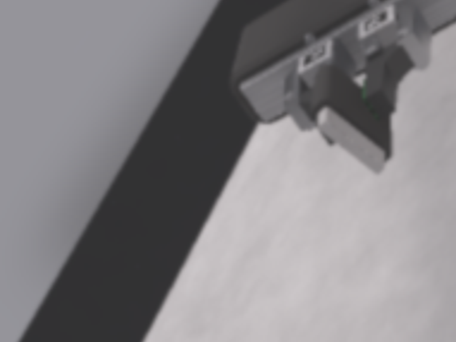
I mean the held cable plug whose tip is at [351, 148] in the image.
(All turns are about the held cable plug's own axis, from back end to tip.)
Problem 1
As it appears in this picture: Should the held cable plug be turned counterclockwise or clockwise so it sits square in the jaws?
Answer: clockwise

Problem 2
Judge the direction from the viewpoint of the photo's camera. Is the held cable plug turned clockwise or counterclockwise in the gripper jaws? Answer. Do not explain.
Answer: counterclockwise

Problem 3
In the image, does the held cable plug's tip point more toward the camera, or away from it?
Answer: toward

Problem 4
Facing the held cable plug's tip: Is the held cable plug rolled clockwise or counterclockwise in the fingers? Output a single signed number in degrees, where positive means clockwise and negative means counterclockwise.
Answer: -17

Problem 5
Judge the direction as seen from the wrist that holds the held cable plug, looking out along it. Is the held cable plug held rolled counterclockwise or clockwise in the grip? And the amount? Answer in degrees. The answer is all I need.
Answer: clockwise, 17°
